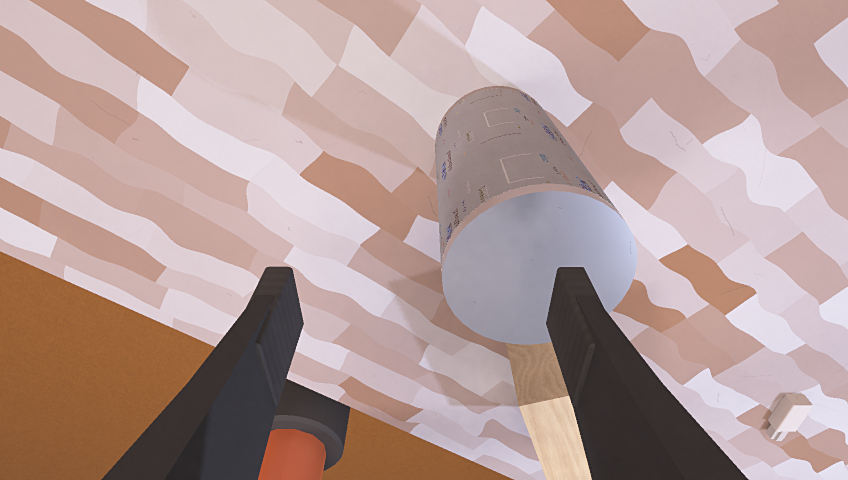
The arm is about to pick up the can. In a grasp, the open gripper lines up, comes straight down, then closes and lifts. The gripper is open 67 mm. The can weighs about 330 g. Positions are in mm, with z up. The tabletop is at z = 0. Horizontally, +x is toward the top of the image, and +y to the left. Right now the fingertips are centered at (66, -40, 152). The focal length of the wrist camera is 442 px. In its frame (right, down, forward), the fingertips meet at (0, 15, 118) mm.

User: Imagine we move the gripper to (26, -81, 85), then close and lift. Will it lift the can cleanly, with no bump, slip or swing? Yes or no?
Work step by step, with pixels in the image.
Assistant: Open fingertips: (441, 265) and (593, 265)
Their height above the table: 85 mm
Way in: clear.
The fingers overlap it by 37 mm from their tips.
Width at the pads: 60 mm
Once gripped, the pads press on it about 15° from head-on.
Weight: about 330 g
Center of mass: (509, 194), 24 mm horizontally from the middle of where it's gripped
The pads can hold that.
Answer: Yes

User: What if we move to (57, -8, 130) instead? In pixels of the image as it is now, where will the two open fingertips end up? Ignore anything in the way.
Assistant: (218, 273) and (429, 273)

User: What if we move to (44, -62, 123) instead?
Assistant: (389, 289) and (582, 289)

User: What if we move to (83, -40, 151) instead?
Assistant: (289, 241) and (560, 241)

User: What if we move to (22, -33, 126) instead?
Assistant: (313, 341) and (495, 341)

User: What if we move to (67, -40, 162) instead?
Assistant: (288, 320) and (561, 320)

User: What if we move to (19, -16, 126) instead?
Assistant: (271, 346) and (450, 346)

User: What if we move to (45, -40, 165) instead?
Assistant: (299, 389) and (550, 389)

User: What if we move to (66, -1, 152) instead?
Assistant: (150, 296) and (401, 296)
